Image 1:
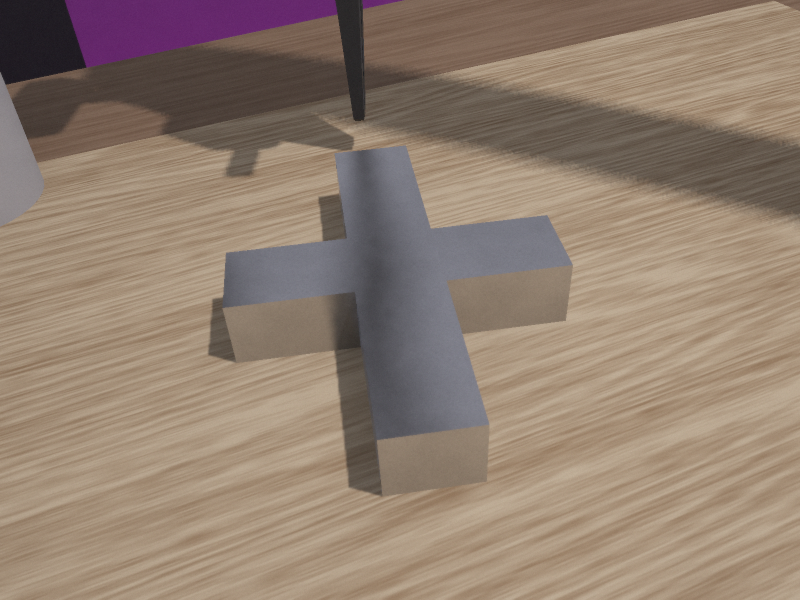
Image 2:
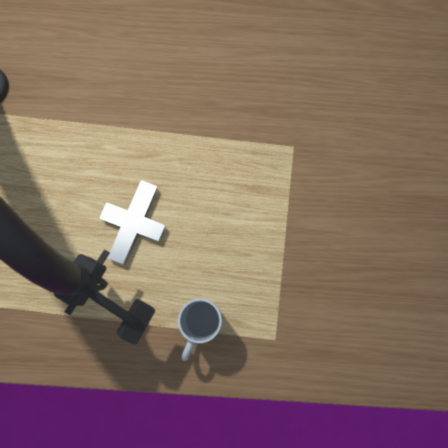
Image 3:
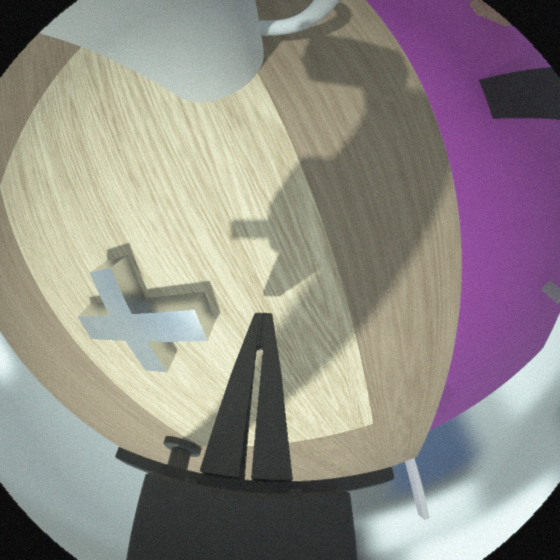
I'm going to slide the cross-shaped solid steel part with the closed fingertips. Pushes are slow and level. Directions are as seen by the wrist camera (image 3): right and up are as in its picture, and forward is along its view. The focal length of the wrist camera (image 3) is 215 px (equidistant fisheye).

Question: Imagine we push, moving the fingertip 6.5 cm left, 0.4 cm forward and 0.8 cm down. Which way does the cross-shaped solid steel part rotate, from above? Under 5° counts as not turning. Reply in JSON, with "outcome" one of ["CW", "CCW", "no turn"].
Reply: {"outcome": "no turn"}

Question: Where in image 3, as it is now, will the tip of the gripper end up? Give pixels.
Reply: [181, 320]

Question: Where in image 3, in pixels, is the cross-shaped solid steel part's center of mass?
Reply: [134, 320]

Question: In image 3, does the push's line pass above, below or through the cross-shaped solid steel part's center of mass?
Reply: Through it

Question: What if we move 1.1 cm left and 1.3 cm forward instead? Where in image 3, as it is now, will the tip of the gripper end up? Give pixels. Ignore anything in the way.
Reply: [251, 312]

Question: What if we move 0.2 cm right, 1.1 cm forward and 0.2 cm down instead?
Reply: [266, 315]
